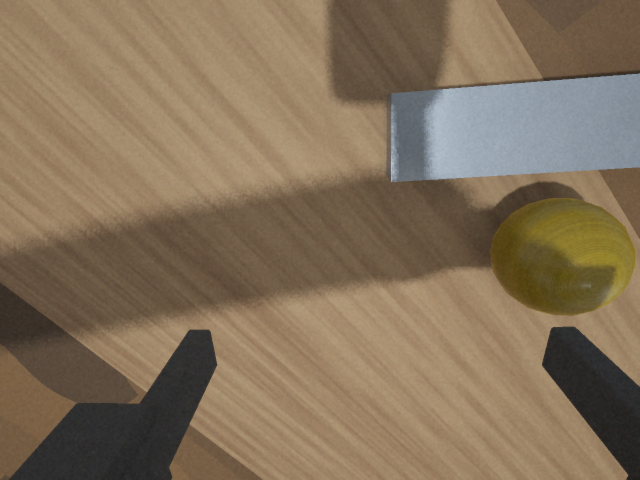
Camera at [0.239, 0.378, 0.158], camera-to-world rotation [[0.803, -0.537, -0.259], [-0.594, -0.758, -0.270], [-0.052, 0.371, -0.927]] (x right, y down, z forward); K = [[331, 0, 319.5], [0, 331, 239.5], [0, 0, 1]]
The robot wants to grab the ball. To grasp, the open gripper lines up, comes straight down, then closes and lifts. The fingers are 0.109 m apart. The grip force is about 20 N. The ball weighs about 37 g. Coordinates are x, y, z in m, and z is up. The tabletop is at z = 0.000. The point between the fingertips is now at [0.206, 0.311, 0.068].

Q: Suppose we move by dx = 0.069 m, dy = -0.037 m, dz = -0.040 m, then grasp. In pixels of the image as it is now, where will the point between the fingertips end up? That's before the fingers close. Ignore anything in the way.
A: [550, 268]

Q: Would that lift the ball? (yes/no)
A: yes

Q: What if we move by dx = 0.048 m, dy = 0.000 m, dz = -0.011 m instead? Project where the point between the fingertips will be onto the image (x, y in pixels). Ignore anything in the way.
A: [495, 257]

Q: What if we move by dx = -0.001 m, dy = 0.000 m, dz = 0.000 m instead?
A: [370, 348]

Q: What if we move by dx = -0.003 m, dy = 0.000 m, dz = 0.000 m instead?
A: [366, 351]

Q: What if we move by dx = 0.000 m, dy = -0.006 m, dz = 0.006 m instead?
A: [386, 371]

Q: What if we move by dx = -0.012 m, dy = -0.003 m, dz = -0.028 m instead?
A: [348, 320]

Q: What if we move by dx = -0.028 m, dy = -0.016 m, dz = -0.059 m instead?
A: [335, 316]

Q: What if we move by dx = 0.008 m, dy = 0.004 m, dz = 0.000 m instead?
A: [390, 327]
